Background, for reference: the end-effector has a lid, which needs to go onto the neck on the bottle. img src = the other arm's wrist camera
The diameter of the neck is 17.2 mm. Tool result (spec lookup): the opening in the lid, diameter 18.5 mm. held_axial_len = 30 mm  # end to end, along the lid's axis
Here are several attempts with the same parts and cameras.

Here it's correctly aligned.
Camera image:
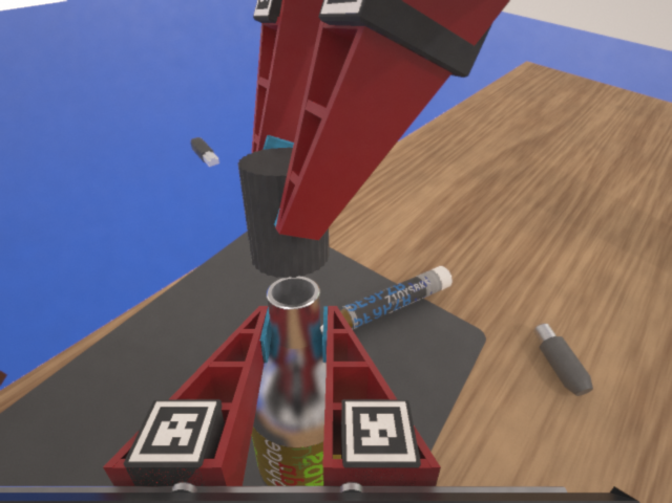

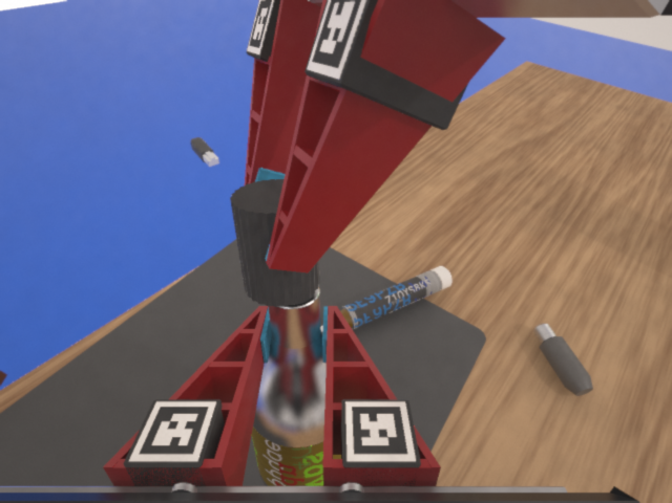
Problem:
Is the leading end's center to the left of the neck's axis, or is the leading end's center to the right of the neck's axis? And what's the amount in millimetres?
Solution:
Left, 3.2 mm
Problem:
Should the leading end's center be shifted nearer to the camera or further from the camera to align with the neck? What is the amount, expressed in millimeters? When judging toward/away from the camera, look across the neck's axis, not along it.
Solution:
Further, 1.1 mm
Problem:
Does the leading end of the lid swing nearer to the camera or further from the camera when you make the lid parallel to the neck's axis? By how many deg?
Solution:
0 degrees
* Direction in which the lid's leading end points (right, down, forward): [0.00, 0.85, 0.53]

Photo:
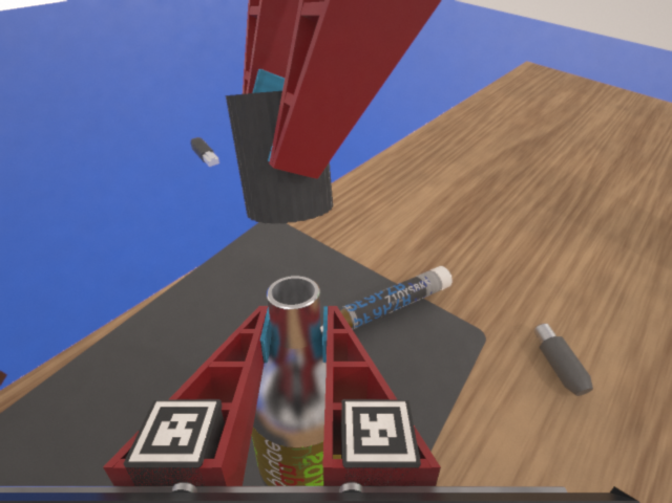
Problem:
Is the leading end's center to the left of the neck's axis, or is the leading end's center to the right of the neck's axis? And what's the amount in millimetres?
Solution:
Right, 0.9 mm
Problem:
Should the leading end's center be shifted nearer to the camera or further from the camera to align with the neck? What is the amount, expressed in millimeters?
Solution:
Further, 3.6 mm
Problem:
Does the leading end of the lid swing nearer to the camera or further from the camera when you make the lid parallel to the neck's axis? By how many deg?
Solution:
Further, 9 degrees
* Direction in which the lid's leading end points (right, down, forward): [0.08, 0.91, 0.40]

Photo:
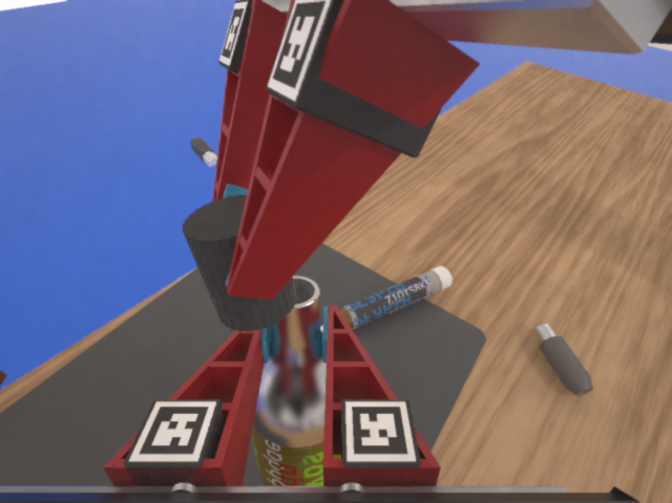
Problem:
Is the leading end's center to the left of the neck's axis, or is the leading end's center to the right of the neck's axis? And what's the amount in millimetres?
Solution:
Left, 11.1 mm
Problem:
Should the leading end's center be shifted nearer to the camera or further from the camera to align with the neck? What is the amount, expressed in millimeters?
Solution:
Further, 7.8 mm
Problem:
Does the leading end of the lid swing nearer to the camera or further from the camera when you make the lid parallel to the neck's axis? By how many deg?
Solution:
Nearer, 1 degree
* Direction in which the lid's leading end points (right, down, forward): [0.12, 0.82, 0.56]

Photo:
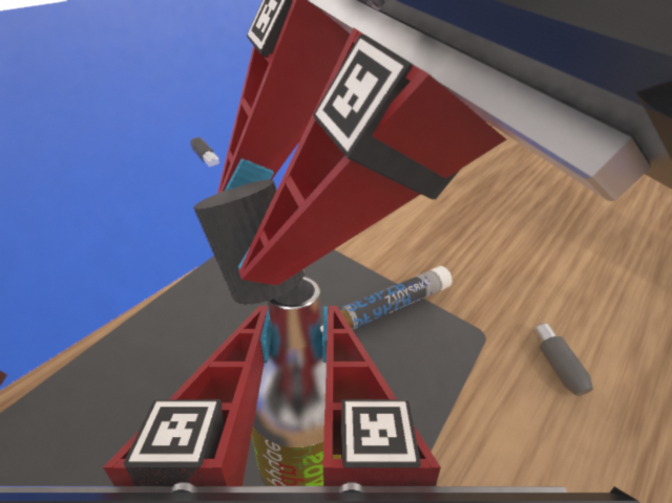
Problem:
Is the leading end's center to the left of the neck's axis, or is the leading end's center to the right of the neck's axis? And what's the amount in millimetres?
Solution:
Left, 7.3 mm
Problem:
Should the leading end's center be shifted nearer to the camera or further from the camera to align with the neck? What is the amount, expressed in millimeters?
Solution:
Further, 1.1 mm
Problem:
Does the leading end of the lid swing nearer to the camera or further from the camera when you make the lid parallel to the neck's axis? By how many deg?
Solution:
Further, 12 degrees
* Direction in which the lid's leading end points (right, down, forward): [0.27, 0.89, 0.37]

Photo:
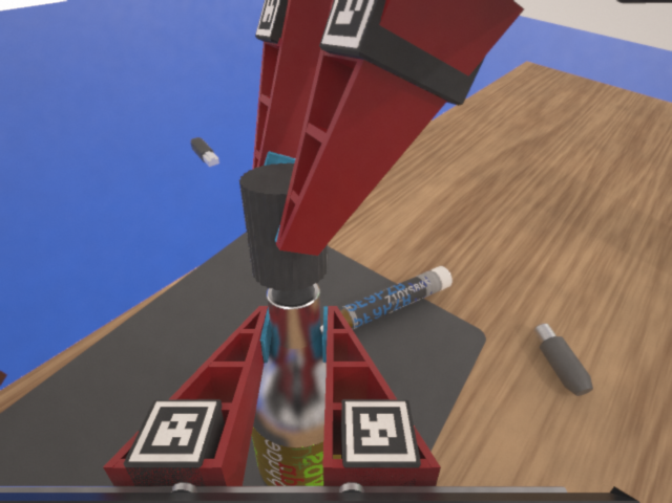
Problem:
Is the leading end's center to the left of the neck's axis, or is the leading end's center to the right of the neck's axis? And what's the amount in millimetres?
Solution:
Left, 0.3 mm
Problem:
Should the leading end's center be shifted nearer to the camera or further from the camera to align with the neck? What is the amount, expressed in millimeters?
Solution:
Nearer, 0.2 mm
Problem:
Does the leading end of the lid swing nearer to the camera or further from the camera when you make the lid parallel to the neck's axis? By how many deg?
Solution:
0 degrees
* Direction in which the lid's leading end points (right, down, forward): [0.00, 0.85, 0.53]

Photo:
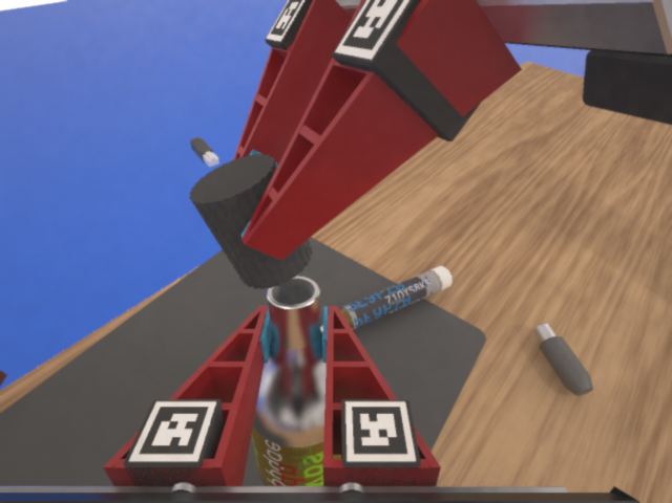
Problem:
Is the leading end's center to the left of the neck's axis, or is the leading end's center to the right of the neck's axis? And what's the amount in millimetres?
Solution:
Left, 4.5 mm
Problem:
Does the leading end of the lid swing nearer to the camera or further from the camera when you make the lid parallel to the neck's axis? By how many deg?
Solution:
Nearer, 4 degrees
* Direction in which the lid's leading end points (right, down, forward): [0.29, 0.75, 0.60]

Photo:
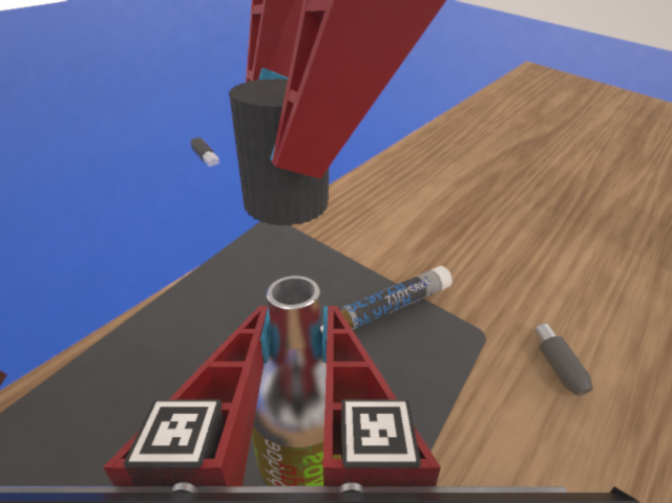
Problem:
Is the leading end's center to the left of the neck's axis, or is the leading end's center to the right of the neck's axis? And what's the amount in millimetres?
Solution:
0.0 mm
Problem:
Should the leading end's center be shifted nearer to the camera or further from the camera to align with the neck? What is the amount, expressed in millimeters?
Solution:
Nearer, 0.2 mm
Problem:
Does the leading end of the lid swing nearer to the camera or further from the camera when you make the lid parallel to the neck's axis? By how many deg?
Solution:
Nearer, 6 degrees
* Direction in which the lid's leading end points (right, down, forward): [-0.04, 0.79, 0.61]
